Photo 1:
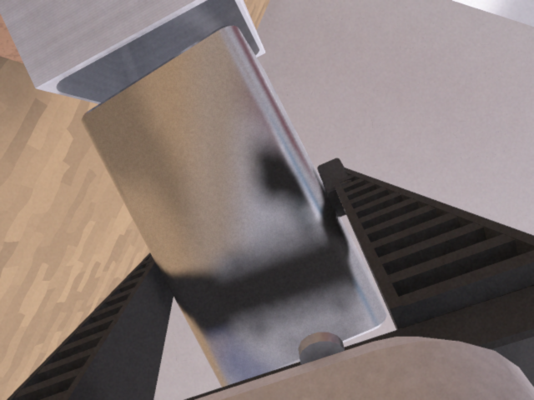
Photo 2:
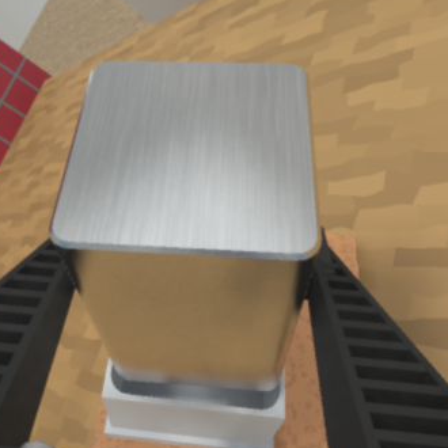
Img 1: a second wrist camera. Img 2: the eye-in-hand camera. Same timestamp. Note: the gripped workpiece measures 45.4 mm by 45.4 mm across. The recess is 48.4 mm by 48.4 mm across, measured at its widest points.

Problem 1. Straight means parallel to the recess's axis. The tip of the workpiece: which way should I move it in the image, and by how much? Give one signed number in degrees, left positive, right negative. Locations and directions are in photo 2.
4°
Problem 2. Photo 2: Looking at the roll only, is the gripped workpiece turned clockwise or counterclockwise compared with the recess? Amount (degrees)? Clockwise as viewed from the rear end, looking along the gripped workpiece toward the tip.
1° counterclockwise
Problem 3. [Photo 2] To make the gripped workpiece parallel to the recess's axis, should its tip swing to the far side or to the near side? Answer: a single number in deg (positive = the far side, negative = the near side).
-2
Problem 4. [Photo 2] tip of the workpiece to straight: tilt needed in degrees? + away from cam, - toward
-2°
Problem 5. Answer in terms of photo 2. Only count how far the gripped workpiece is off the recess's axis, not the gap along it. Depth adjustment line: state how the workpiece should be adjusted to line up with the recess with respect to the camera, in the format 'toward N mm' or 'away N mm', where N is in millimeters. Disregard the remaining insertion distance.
toward 0.8 mm
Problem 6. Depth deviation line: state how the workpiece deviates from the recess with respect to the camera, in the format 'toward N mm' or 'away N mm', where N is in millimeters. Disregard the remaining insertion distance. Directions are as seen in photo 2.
away 0.8 mm
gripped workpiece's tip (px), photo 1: [185, 90]
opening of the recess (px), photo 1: [174, 67]
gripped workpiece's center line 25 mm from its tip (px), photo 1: [224, 166]
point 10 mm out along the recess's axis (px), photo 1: [188, 99]
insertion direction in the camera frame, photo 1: [-0.40, -0.91, -0.06]
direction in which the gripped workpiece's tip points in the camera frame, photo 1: [-0.46, -0.89, -0.02]
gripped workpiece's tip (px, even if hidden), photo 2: [201, 307]
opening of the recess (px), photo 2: [199, 319]
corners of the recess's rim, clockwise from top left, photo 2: [133, 242], [278, 257], [280, 412], [107, 392]
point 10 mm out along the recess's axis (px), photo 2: [201, 305]
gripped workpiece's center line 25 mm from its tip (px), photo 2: [198, 268]
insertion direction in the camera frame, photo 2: [-0.01, 0.63, 0.78]
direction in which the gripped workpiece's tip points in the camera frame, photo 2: [0.06, 0.61, 0.79]
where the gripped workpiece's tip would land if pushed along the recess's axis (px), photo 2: [200, 316]
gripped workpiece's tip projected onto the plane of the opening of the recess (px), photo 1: [175, 68]
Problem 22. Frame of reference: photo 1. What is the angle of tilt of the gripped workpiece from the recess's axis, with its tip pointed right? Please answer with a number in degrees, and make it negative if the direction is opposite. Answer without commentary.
-4
